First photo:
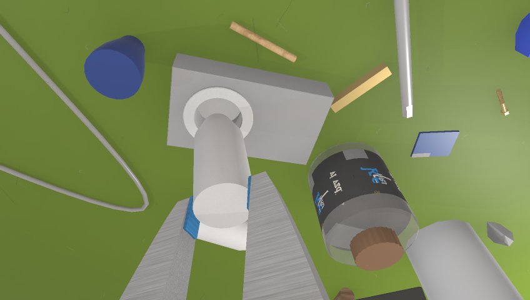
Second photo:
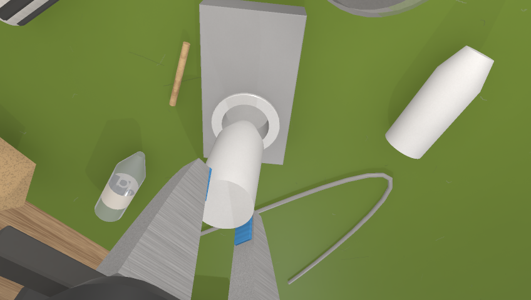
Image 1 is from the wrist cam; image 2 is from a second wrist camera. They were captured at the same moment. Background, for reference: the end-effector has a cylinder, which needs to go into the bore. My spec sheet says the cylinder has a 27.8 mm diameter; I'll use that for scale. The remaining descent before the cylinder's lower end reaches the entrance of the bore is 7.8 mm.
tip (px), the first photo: (217, 125)
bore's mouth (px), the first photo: (218, 119)
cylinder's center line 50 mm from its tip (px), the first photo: (222, 179)
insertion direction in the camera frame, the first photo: [-0.07, -0.63, 0.77]
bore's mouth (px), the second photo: (245, 125)
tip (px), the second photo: (243, 132)
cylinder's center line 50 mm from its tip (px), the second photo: (229, 180)
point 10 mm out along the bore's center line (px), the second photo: (244, 134)
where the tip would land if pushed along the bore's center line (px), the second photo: (244, 126)
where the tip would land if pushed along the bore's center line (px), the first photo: (218, 118)
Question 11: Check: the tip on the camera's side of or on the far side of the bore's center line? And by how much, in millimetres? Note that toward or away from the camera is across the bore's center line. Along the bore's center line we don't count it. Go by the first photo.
camera's side, 0.4 mm
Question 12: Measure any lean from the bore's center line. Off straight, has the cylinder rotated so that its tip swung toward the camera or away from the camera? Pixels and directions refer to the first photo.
Away from the camera
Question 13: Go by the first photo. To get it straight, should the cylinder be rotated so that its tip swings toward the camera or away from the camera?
Toward the camera
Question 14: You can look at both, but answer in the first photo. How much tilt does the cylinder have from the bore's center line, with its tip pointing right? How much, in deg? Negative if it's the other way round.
-5
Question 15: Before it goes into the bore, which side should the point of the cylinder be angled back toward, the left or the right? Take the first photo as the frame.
It should be angled back toward the right.
